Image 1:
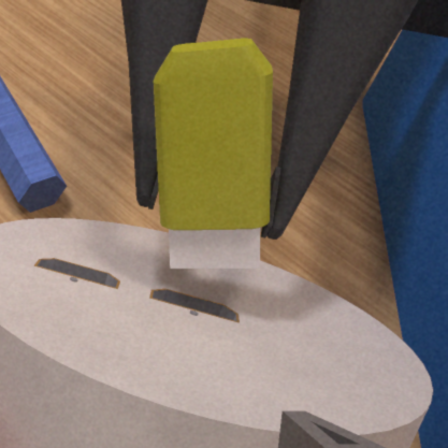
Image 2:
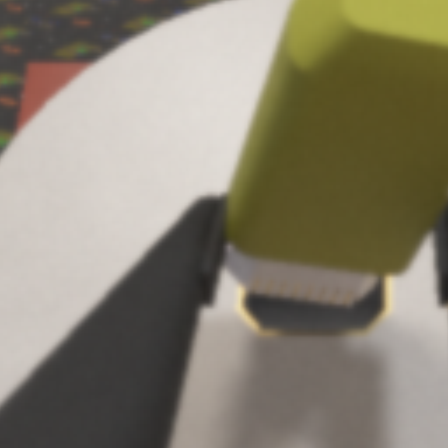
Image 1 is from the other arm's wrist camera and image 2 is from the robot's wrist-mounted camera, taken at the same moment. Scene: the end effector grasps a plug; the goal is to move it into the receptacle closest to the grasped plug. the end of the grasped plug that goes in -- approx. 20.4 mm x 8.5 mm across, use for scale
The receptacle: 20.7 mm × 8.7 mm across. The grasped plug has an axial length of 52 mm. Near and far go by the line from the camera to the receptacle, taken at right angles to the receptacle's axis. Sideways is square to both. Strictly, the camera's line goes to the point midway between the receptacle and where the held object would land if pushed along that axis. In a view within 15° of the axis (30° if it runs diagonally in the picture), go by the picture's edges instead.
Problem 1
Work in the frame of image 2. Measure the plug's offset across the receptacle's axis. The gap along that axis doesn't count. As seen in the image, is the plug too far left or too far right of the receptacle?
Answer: Too far left
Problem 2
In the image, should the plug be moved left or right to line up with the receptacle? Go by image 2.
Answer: Right
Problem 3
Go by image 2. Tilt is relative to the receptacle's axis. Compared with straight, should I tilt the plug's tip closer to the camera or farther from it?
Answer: Farther from the camera.
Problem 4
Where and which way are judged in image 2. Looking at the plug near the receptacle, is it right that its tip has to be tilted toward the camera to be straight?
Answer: No
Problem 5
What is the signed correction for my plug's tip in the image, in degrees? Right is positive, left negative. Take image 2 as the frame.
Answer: 18°
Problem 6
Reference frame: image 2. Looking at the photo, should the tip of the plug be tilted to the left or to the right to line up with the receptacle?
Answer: To the right.
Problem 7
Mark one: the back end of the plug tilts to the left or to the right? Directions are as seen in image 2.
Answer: right
